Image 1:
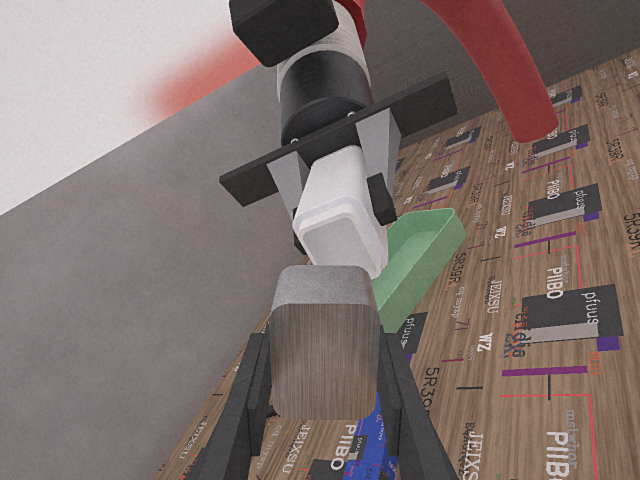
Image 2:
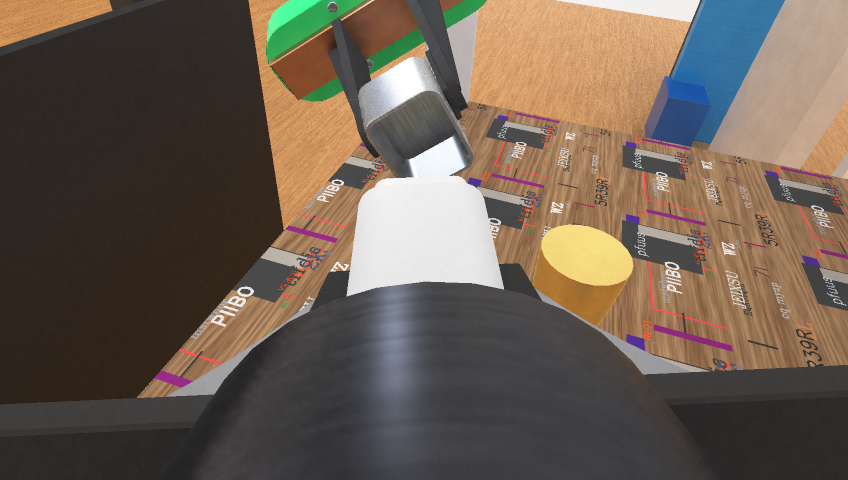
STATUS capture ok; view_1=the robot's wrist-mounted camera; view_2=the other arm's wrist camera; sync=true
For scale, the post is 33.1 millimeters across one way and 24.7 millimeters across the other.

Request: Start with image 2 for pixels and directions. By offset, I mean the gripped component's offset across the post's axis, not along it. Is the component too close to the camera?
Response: Yes.

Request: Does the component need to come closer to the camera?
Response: No.

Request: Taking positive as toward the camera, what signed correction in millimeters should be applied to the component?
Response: -3.0 mm

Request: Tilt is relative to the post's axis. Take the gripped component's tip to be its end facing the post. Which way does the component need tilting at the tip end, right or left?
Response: Left

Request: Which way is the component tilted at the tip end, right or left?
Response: Right

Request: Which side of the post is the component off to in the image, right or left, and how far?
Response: Right, 1.2 mm

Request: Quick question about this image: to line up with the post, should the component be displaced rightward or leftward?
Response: It should be displaced leftward.

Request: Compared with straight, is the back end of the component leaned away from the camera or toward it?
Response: Toward the camera

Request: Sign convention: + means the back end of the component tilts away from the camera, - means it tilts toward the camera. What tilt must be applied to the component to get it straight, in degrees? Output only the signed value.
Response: +7

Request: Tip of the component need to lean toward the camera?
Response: Yes
